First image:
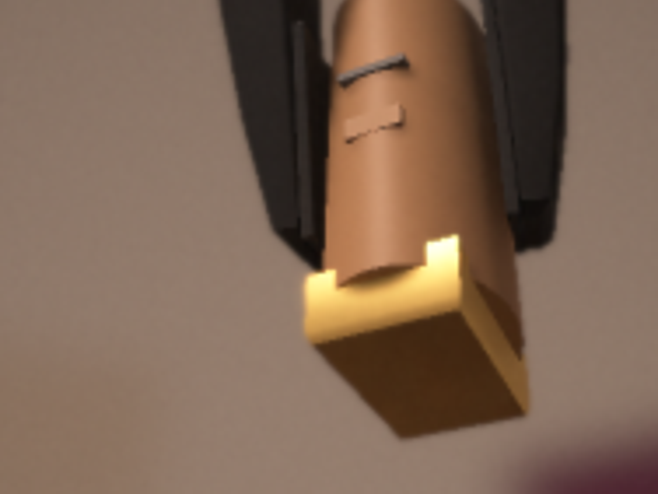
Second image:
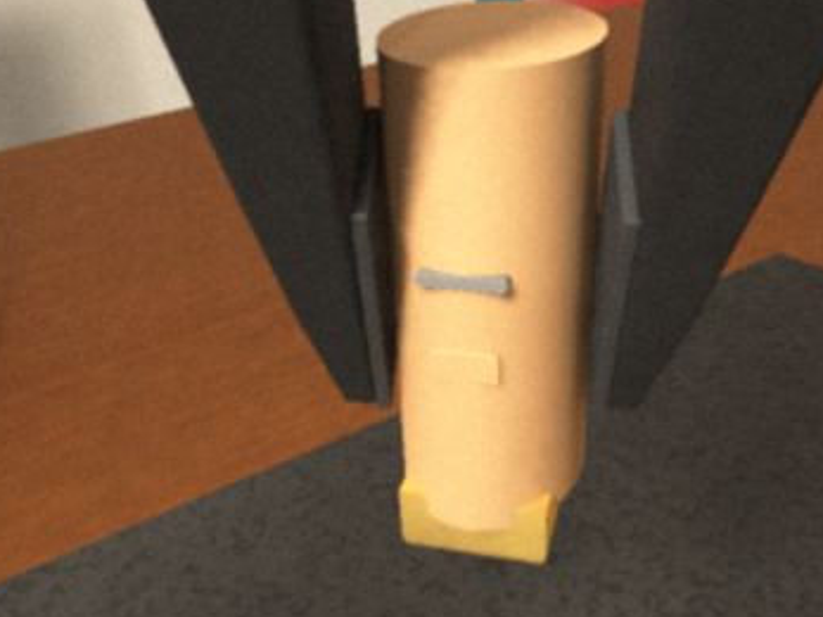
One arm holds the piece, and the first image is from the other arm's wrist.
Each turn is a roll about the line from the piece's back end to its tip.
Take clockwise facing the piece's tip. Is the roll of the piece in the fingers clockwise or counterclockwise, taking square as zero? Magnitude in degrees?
12° counterclockwise
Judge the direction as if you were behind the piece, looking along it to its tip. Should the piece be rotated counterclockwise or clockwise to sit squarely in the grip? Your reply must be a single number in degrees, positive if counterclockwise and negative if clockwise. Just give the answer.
12
